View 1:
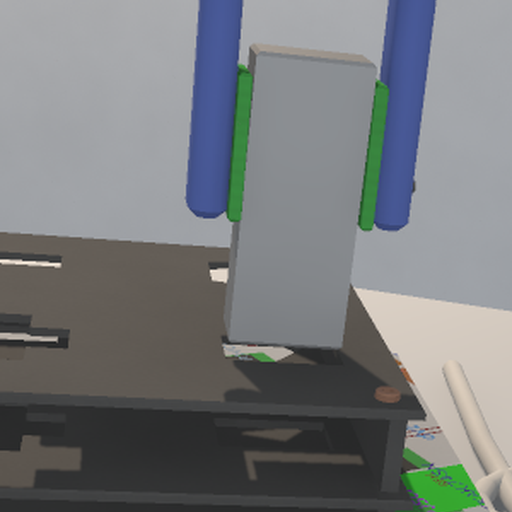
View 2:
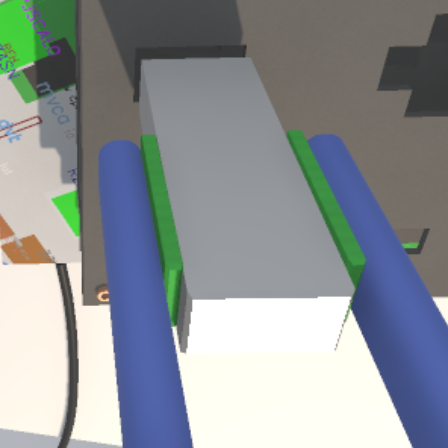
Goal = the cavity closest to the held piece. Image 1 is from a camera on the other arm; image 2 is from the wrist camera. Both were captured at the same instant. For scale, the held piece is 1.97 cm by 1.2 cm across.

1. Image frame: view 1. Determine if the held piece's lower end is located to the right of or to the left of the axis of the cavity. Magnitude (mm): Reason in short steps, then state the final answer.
Leading end at (281, 336), cavity at (281, 350)
Gap along the axis ≈ 2.6 mm
Pushed straight in, it lands at (280, 350)
Its miss has a component of 1.5 px left
Scale that way ≈ 5.65 px/mm
Offset = 1.5 / 5.65 = 0.3 mm
Answer: 0.3 mm left
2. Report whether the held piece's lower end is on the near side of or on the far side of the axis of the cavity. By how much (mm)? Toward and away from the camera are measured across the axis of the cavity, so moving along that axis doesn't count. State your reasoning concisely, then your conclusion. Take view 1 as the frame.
View 1: leading end at (281, 336), cavity at (281, 350)
View 2: leading end at (192, 82), cavity at (188, 74)
Let g be the gap along the axis, d the offset away from view 1's camera, and s the offset to the right in view 1
s ≈ -0.3 mm
In view 1 it looks 2.5 mm out along the axis: 0.95 g + 0.32 d = 2.5
In view 2 it looks 1.7 mm out along the axis: 0.62 g + 0.71 d - 0.35 s = 1.7
Solving: g = 2.7 mm, d = -0.1 mm
Answer: 0.1 mm to the near side
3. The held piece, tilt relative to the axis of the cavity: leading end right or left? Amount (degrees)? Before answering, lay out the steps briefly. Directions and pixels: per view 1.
Leading end at (281, 336)
30 mm back along its center line: (300, 168)
If it were straight, that would be at (298, 168)
The difference has a component of 1.7 px right
At about 5.92 px/mm, that's 1.7 / 5.92 = 0.3 mm
Its tail end leans asin(0.3 / 30) = 1° that way, so its leading end points left
Answer: 1° left
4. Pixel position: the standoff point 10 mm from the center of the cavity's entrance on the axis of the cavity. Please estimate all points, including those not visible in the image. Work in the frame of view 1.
(286, 296)
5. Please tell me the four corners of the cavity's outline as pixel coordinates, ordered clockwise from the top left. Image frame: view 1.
(220, 335), (333, 341), (344, 365), (226, 359)
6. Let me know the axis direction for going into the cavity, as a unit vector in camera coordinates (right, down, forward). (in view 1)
[-0.12, 0.94, 0.32]
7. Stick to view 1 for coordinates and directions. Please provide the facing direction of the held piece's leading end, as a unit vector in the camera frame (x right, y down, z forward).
[-0.13, 0.94, 0.33]
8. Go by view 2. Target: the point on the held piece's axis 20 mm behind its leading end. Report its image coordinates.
(215, 157)
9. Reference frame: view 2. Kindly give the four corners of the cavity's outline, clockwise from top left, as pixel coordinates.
(135, 47), (246, 44), (238, 99), (133, 102)
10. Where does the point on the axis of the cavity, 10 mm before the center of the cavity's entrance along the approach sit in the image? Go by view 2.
(198, 108)
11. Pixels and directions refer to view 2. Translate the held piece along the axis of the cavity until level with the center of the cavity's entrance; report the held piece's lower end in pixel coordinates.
(189, 74)
